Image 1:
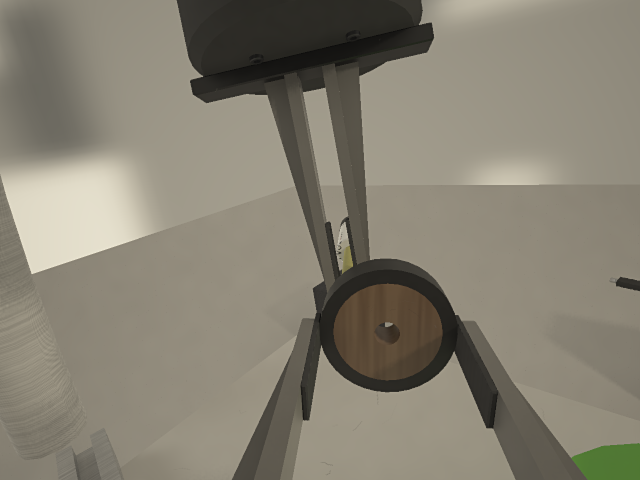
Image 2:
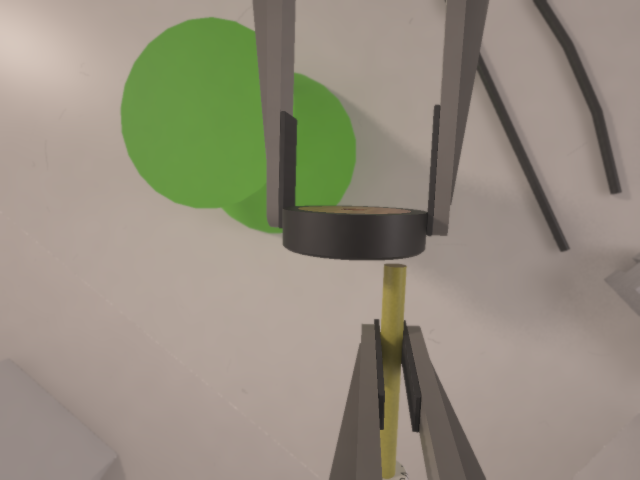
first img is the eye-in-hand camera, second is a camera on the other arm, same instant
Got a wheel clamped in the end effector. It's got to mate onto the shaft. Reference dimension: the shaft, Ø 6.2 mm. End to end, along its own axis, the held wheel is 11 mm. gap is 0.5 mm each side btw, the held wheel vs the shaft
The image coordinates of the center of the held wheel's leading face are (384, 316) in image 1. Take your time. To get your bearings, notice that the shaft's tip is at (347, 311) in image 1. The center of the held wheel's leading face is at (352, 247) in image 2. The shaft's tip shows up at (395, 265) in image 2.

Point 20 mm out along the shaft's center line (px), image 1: (345, 346)
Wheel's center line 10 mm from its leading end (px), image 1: (386, 332)
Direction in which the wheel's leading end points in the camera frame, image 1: [0.10, -0.26, 0.96]
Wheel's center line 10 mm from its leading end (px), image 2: (353, 211)
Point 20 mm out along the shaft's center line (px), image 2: (399, 191)
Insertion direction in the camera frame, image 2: [-0.03, 0.99, 0.12]
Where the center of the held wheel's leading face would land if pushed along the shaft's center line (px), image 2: (352, 262)
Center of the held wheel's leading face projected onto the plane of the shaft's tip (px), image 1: (383, 310)
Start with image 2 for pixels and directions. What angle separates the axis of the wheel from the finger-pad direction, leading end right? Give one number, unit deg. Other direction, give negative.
0
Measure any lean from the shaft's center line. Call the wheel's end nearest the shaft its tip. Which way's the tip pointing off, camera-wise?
Away from the camera.
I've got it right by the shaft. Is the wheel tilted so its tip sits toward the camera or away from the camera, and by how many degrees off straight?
Tip away from the camera, 2°
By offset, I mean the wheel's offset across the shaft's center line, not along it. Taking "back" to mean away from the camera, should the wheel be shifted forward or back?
forward
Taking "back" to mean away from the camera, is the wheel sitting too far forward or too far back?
too far back
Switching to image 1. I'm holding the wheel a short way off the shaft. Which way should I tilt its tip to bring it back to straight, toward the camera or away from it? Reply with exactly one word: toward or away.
toward
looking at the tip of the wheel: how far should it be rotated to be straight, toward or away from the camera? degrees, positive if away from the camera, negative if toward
-2°
